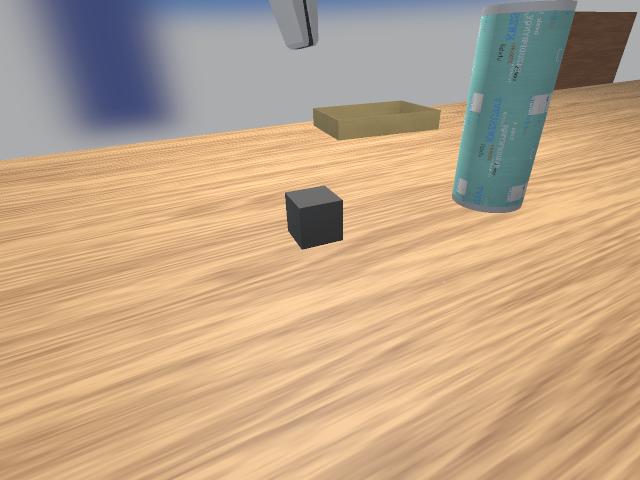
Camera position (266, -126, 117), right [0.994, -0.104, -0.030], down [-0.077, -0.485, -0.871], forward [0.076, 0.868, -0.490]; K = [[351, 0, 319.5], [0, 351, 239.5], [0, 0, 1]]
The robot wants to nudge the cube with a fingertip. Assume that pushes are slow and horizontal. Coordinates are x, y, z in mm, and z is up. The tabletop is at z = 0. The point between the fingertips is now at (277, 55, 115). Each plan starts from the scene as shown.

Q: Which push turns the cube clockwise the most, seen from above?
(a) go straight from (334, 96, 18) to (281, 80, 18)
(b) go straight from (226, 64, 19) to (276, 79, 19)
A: (a)

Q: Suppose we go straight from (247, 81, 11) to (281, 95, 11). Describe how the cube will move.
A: It slides, and turns clockwise by about 45° (seen from above).

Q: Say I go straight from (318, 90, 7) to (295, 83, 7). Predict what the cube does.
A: It slides, and turns clockwise by about 40° (seen from above).

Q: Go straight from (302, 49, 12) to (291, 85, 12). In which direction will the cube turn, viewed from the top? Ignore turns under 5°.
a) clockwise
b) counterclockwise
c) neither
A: b

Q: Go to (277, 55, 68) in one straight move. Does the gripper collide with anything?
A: No

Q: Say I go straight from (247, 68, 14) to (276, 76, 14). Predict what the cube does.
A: It slides, and turns counterclockwise by about 15° (seen from above).

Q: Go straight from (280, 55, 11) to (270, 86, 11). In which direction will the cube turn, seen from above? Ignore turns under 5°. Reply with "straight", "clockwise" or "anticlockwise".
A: clockwise
